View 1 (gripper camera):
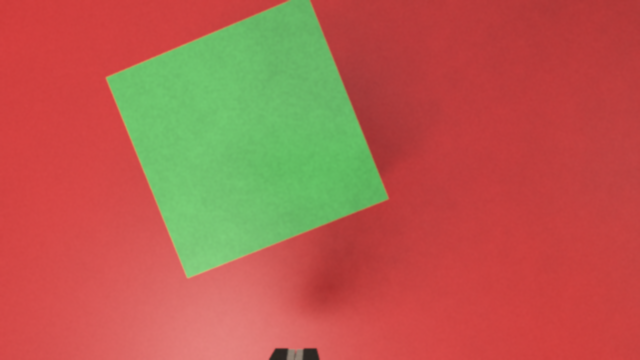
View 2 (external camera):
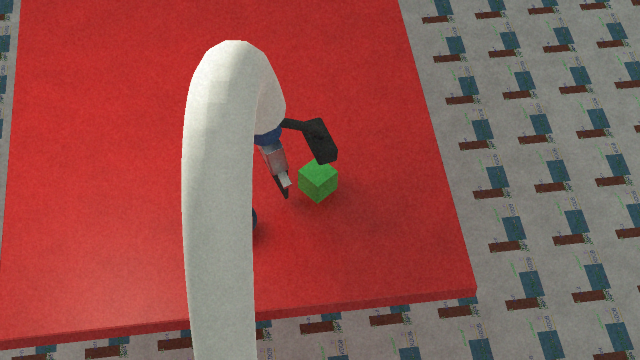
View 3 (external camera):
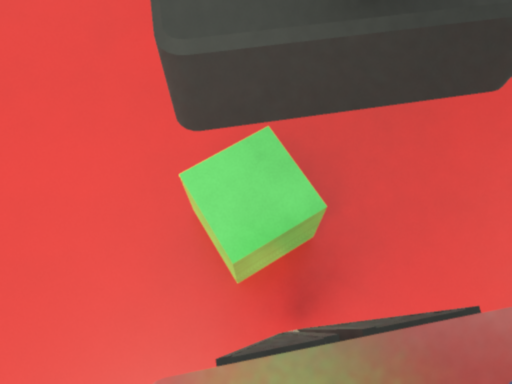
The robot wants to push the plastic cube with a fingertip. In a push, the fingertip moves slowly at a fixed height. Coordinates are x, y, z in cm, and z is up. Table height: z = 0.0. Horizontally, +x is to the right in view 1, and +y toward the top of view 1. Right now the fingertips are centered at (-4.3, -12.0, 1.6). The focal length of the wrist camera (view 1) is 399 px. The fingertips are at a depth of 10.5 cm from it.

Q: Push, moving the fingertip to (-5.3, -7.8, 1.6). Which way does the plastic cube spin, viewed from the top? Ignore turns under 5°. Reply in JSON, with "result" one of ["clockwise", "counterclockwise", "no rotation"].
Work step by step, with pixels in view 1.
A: The push goes from (296, 356) to (258, 194).
In view 1, it goes mostly up.
The center of mass is at (264, 144).
The push's line passes left of the center of mass.
Pushing up, left of the center of mass, turns it clockwise.
Answer: {"result": "clockwise"}

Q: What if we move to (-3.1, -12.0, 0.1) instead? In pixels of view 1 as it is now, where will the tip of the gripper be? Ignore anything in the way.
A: (339, 333)
